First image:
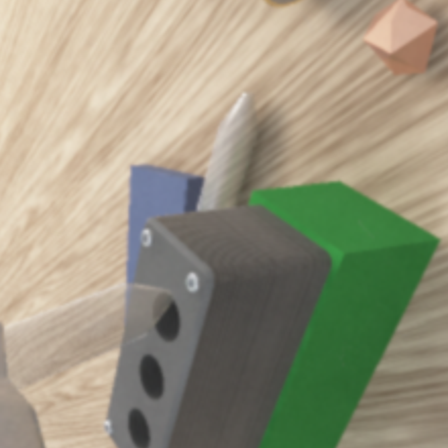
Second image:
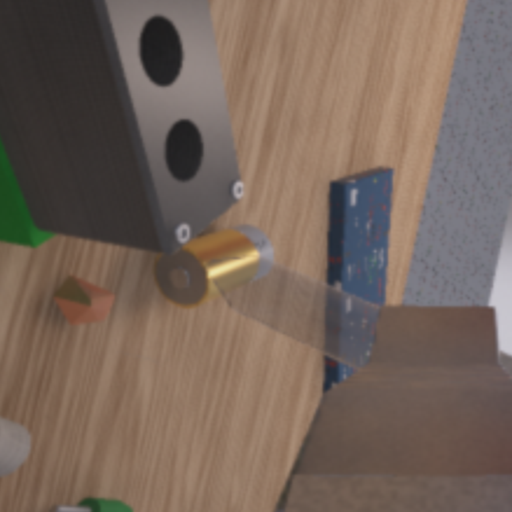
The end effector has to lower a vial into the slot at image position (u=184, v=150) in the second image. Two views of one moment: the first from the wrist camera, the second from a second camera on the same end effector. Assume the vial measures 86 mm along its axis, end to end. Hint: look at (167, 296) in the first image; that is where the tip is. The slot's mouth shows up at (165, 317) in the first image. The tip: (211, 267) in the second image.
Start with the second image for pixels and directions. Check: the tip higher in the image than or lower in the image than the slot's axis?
lower

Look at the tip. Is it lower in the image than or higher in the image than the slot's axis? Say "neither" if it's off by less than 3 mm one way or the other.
lower

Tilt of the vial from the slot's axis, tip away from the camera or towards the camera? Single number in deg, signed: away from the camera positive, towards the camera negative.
14

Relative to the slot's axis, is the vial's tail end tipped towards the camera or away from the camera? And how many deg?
towards, 14 deg

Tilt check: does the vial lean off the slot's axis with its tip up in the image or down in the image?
up

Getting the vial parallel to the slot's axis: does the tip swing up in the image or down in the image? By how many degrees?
down, 9 deg

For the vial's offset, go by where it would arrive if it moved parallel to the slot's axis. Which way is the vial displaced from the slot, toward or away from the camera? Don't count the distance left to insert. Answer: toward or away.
toward

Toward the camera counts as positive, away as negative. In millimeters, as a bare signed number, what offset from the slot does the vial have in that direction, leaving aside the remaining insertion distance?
4
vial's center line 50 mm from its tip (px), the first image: (10, 358)
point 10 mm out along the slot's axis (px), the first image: (136, 322)
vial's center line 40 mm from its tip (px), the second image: (338, 324)
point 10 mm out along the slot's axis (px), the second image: (220, 156)
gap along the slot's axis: 0.014 m
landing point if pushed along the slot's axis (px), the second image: (161, 257)
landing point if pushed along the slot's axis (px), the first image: (214, 288)
